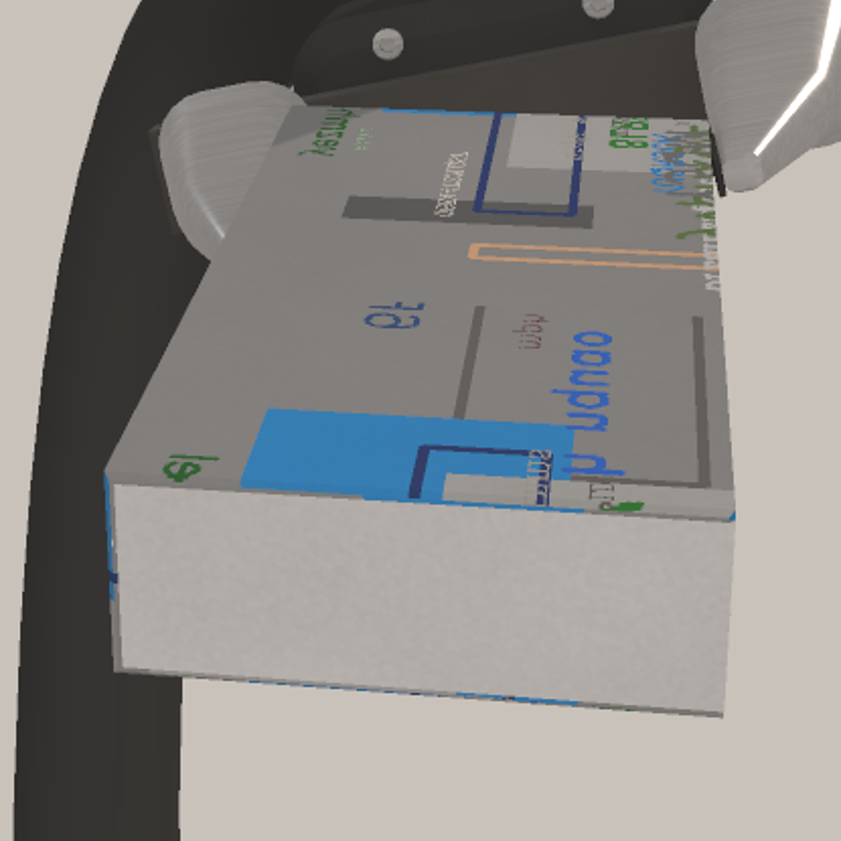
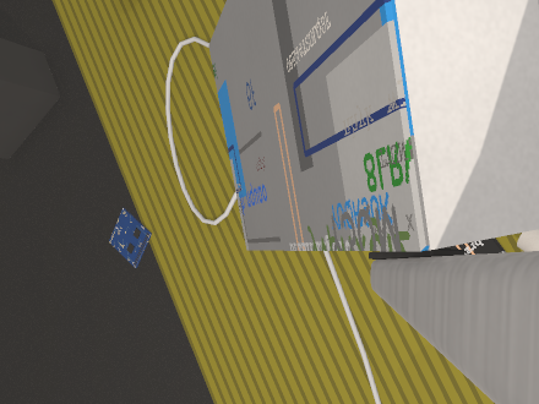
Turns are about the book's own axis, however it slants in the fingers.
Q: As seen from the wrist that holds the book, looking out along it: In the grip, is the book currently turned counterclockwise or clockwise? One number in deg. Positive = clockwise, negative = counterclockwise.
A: -13

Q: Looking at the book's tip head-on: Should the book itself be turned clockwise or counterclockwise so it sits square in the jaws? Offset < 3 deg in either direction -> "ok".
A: Counterclockwise

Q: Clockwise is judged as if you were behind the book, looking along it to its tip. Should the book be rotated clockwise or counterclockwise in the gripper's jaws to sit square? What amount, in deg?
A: Clockwise, 13 deg

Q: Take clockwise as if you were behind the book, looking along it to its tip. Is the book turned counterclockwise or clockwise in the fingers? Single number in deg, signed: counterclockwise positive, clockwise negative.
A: 13
